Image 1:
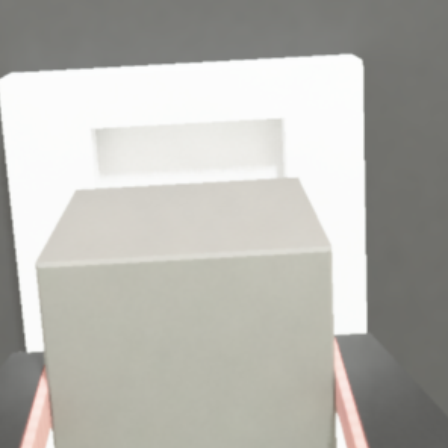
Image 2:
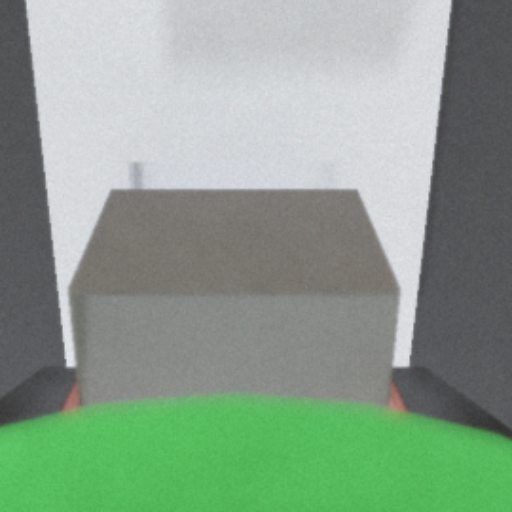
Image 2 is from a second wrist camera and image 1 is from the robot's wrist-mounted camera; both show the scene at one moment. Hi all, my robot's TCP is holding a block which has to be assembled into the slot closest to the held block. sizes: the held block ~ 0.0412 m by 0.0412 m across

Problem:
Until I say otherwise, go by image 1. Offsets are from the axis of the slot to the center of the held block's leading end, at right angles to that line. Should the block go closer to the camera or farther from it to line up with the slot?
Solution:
Closer
